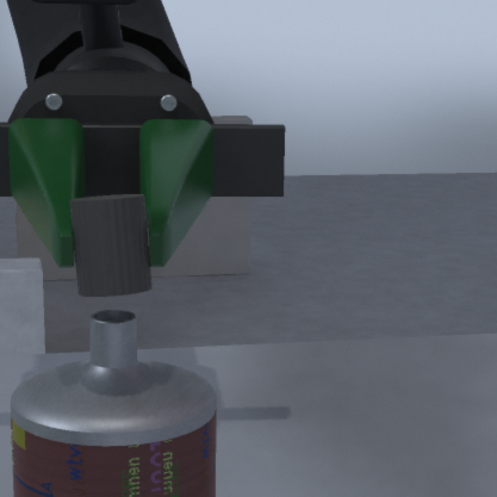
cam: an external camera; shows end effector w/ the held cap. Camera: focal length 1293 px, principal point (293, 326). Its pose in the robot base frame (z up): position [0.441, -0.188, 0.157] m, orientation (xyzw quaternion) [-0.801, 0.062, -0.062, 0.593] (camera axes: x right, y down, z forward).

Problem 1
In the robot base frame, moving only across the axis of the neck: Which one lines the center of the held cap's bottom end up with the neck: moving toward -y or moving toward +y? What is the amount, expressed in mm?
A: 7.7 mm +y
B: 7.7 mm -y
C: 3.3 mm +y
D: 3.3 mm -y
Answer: A
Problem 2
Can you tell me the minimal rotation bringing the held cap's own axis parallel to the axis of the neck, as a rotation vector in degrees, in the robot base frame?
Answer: [8, 4, 0]
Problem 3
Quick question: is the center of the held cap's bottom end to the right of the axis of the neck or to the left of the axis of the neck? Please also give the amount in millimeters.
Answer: 0.6 mm right
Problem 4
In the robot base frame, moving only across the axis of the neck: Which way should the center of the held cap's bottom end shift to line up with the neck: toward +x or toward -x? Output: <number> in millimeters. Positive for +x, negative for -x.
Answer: -0.3
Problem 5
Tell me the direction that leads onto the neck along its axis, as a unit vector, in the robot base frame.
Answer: [0.00, 0.00, -1.00]
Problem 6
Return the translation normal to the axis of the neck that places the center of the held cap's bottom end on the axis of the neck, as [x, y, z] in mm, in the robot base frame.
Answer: [-0.3, 7.7, 0.0]
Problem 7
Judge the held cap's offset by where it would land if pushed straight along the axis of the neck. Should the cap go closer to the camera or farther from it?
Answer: Farther
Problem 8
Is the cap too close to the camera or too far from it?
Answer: Too close
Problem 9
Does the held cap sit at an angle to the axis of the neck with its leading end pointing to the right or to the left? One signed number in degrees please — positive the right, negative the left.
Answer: 4
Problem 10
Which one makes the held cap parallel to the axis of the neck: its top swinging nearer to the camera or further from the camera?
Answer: Nearer
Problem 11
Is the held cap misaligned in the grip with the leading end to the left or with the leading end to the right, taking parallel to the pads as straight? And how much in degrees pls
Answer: 4 degrees right
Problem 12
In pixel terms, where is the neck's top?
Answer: (113, 315)
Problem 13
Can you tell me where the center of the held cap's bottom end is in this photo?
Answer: (115, 291)
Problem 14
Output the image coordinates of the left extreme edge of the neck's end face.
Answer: (89, 316)
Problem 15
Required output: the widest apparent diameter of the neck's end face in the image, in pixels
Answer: 47
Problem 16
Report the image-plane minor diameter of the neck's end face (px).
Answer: 13
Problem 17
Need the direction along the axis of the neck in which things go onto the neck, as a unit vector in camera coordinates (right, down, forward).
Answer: [-0.03, 0.96, 0.29]
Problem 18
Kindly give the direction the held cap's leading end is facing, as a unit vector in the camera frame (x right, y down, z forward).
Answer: [0.07, 0.98, 0.16]
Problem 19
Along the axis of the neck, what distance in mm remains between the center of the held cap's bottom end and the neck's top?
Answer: 7.9 mm
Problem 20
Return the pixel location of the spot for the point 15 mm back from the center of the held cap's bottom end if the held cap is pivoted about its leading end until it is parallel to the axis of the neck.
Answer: (114, 224)
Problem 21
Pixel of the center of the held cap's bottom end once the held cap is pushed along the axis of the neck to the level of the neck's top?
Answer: (115, 325)
